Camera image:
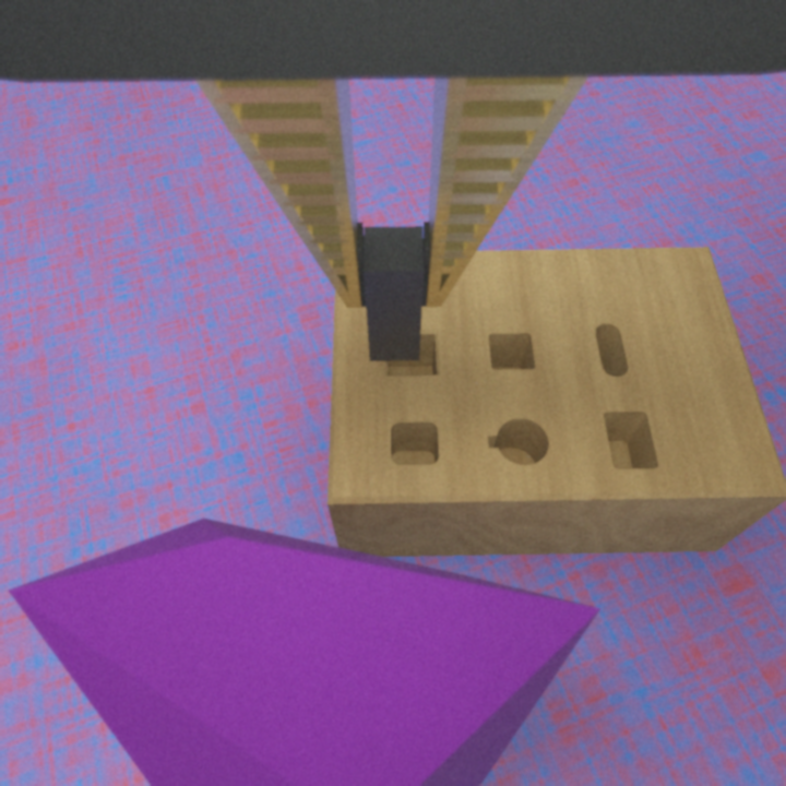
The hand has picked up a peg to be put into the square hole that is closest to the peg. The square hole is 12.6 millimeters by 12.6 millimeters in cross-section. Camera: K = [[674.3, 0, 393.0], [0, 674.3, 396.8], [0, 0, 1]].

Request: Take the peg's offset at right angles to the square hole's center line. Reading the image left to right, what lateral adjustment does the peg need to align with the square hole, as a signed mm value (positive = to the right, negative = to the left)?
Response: +4 mm
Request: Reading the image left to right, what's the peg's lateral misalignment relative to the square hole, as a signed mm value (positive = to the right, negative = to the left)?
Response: -4 mm
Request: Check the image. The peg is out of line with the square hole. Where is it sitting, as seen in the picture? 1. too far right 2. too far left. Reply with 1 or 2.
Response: 2
